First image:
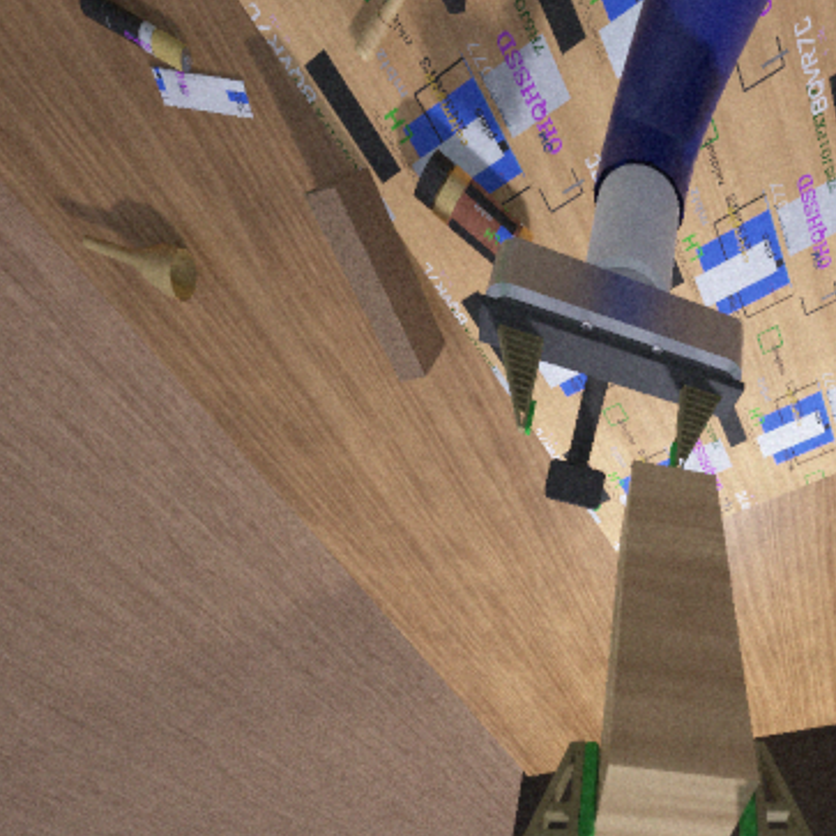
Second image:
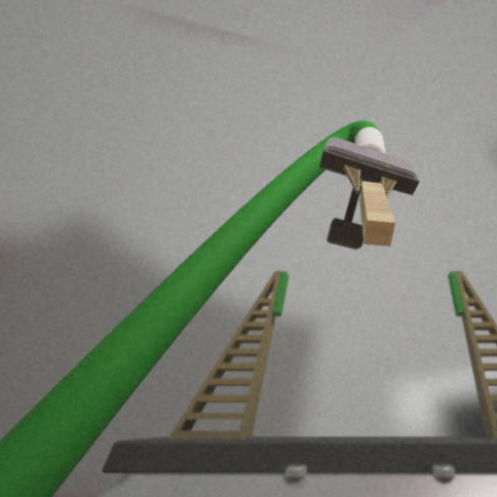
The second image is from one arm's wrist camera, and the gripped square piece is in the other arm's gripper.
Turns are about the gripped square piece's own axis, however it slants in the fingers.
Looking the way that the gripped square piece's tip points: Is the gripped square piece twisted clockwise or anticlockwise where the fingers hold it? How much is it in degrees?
clockwise, 11°
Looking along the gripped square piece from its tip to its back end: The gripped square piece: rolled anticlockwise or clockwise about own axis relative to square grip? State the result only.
anticlockwise
